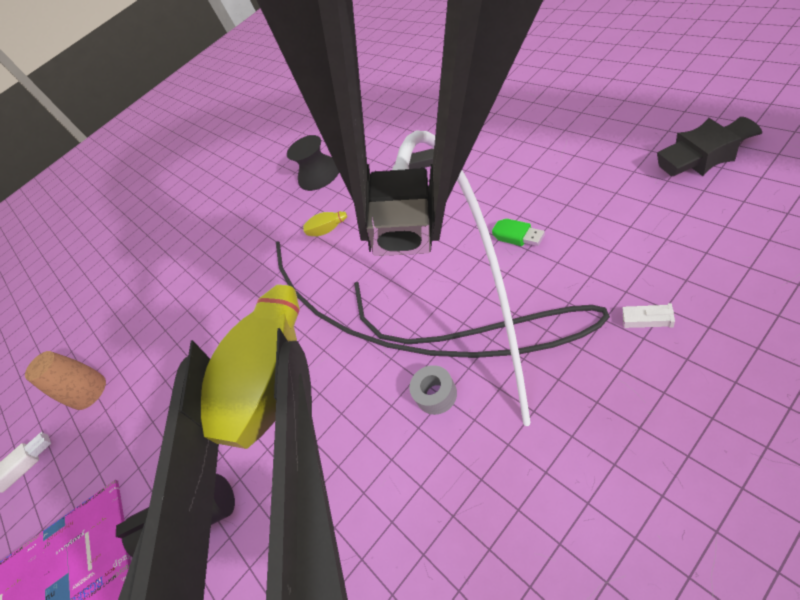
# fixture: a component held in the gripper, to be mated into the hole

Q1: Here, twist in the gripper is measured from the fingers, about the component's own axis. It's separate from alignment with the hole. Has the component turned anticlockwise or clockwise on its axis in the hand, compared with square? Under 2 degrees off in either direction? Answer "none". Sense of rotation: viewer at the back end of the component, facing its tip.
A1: Anticlockwise
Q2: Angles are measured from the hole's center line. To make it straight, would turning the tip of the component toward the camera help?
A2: No
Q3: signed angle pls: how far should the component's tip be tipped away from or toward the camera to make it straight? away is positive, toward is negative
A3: +3°
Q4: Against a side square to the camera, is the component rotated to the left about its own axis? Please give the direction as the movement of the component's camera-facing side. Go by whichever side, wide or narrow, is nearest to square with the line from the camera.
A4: Yes
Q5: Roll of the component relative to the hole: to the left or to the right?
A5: Left
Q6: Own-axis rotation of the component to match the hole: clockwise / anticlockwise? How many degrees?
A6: 5 degrees clockwise
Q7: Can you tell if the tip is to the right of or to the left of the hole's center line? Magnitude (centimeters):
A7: 3.06 cm left
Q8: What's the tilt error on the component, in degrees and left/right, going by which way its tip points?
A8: 11° right
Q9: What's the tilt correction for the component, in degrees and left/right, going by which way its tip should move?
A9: 11° left
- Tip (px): [285, 288]
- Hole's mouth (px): [399, 241]
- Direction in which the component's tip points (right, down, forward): [0.21, -0.85, 0.49]
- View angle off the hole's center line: 51 degrees
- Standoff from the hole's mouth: 1.77 cm
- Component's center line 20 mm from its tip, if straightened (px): [274, 355]
